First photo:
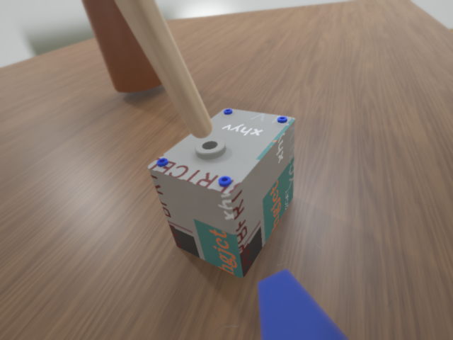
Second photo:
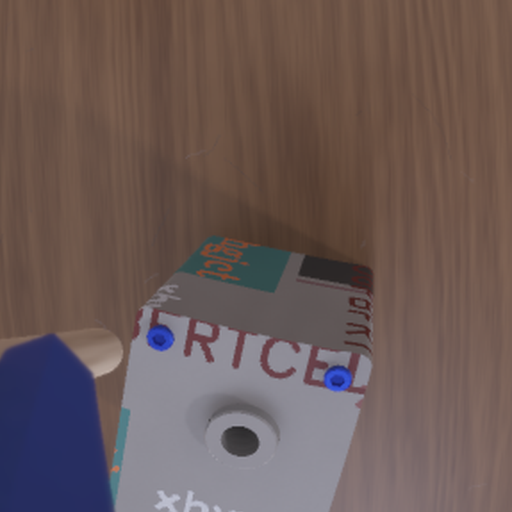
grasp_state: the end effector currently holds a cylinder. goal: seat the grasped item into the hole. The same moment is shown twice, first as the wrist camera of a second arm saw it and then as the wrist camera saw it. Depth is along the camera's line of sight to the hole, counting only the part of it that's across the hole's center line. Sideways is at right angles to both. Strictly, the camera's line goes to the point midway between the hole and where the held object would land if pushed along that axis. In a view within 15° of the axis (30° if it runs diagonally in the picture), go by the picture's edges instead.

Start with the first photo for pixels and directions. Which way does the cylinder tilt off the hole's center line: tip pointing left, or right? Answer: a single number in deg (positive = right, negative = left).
+12.2
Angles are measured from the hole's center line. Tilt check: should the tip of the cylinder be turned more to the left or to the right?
left
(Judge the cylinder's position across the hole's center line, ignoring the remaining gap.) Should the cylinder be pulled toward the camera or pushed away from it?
pushed
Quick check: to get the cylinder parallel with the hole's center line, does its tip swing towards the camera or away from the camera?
Towards
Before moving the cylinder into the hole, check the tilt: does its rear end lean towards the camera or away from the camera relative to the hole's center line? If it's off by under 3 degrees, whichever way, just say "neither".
Towards
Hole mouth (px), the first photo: (209, 145)
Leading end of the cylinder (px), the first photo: (204, 134)
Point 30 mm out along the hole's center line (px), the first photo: (197, 78)
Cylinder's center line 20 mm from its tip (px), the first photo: (176, 79)
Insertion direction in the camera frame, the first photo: [0.13, 0.80, 0.58]
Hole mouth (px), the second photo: (240, 441)
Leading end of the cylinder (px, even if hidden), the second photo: (105, 349)
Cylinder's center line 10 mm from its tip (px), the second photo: (82, 354)
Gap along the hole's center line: 22.7 mm
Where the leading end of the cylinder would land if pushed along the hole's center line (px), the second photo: (152, 300)
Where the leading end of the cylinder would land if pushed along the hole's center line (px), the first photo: (215, 191)
